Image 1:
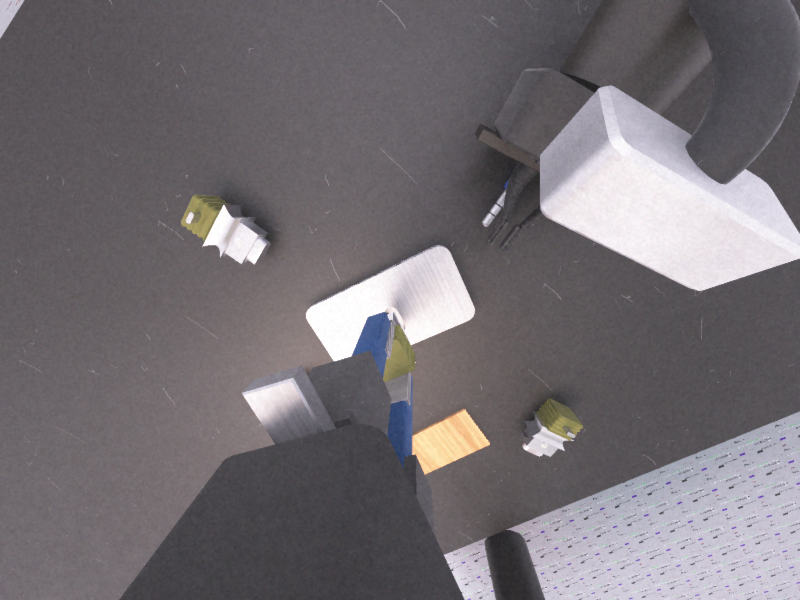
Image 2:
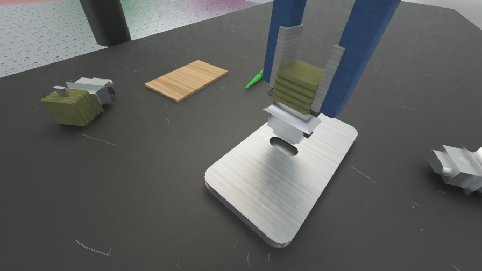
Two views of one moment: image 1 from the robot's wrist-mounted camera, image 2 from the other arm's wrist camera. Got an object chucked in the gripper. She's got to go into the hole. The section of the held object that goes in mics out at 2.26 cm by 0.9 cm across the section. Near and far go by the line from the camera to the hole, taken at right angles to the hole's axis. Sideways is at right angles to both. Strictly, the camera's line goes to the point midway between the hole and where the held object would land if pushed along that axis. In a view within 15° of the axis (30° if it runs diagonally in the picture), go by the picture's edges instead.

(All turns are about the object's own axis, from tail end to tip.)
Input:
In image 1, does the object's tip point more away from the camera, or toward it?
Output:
Away
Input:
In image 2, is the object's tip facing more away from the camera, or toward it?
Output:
Away
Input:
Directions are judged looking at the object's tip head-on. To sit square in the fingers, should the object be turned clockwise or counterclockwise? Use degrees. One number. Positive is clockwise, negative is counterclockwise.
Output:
-7
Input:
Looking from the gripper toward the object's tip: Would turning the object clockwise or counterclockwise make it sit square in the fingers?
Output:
Clockwise
